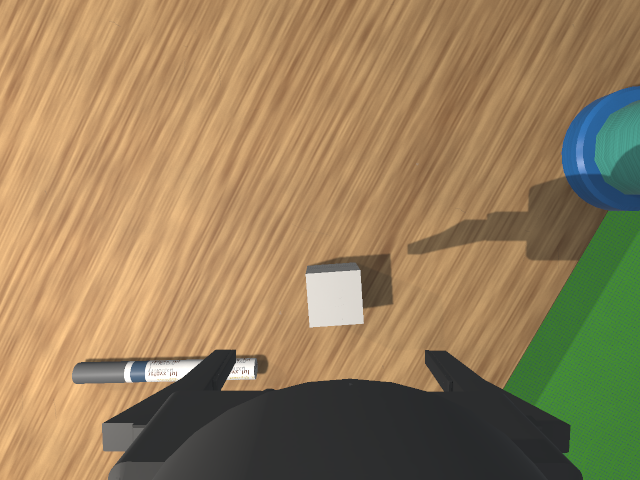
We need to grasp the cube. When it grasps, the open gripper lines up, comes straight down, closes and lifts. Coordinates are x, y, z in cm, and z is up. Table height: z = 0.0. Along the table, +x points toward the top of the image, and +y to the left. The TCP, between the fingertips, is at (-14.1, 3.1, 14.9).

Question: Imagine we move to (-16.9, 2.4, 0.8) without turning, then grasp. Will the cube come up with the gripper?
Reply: No.
